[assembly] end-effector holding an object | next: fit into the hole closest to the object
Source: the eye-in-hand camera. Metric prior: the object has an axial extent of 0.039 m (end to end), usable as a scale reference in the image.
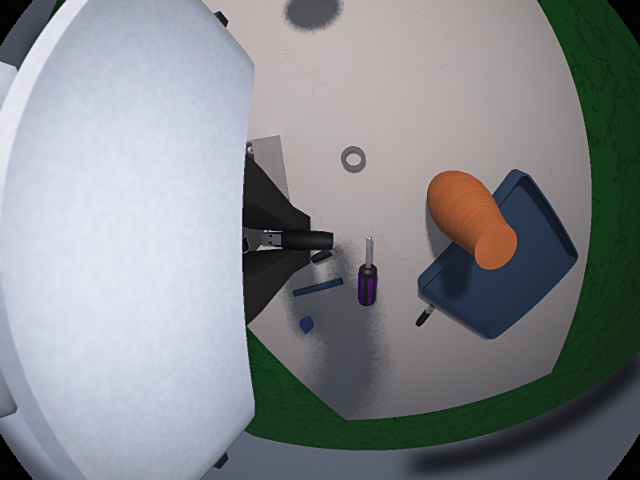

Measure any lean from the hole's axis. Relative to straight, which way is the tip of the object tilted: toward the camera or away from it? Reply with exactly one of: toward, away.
toward

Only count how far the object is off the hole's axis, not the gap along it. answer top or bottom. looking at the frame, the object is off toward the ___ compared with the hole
top

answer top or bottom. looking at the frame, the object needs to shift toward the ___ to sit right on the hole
bottom

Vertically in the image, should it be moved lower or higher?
Lower

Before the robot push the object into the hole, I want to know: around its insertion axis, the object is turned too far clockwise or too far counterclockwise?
Too far clockwise

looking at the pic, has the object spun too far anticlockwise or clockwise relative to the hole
clockwise
